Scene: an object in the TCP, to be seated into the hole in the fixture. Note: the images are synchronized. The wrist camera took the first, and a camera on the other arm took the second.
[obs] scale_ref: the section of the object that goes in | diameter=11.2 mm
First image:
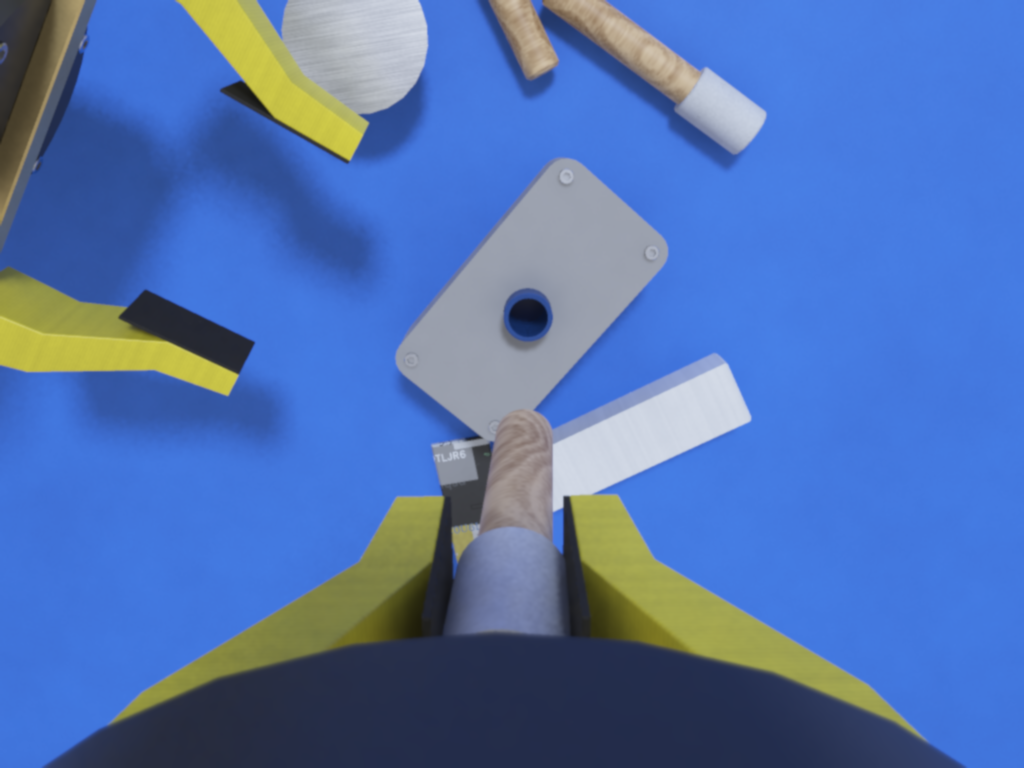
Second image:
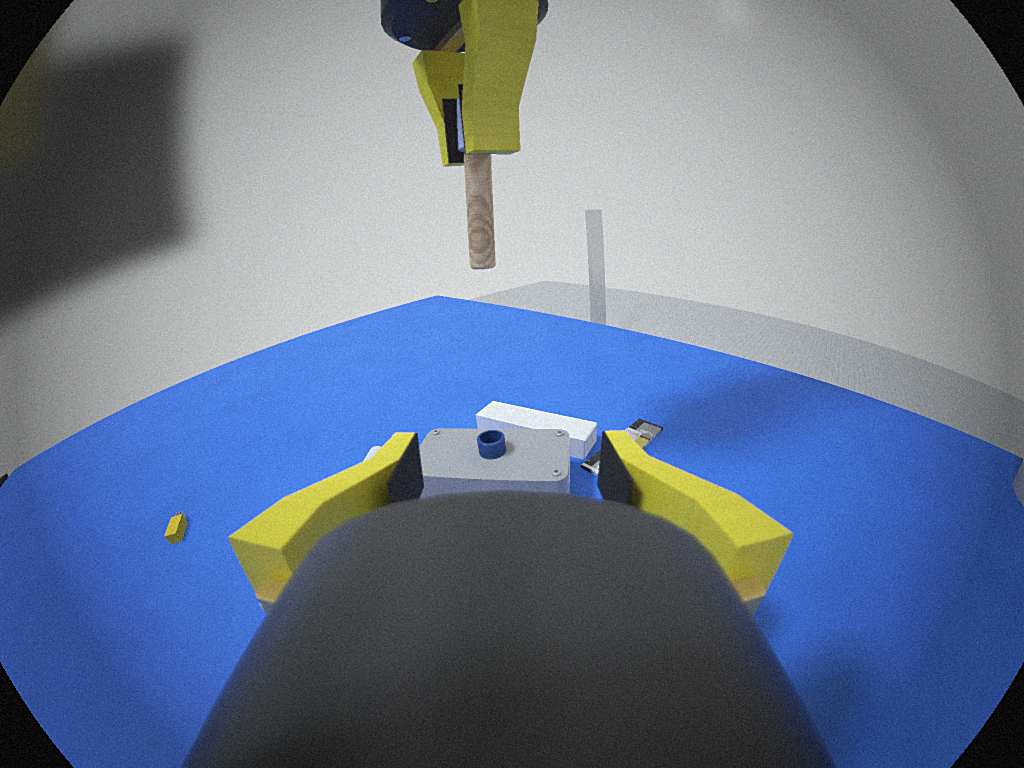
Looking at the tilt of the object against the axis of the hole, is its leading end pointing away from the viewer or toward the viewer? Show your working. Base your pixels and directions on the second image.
If it were straight, the object would be seen about 84° from end-on
It's seen about 82° from end-on
Its back end leans 84 - 82 = 2° toward the viewer, so its leading end points away from the viewer
Final answer: Away

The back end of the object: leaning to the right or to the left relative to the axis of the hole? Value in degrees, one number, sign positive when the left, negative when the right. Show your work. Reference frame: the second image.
Leading end at (482, 267)
30 mm back along its center line: (479, 199)
If it were straight, that would be at (475, 199)
The difference has a component of 4.2 px to the right
At about 2.4 px/mm, that's 4.2 / 2.4 = 1.8 mm
Its back end leans asin(1.8 / 30) = 3° that way, so its leading end points to the left
Final answer: -3

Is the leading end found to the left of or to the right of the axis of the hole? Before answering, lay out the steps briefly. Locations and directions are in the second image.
Leading end at (482, 267), hole at (490, 436)
Gap along the axis ≈ 84.5 mm
Pushed straight in, it lands at (503, 434)
Its miss has a component of 13.0 px to the right
Scale that way ≈ 1.94 px/mm
Offset = 13.0 / 1.94 = 6.7 mm
Final answer: Right
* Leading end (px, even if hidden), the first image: (524, 434)
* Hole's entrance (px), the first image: (528, 317)
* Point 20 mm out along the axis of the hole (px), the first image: (529, 332)
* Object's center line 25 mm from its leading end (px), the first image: (519, 489)
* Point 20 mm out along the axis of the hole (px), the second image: (485, 402)
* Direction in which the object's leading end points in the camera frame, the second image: [0.03, 0.90, 0.44]
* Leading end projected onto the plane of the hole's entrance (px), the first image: (519, 338)
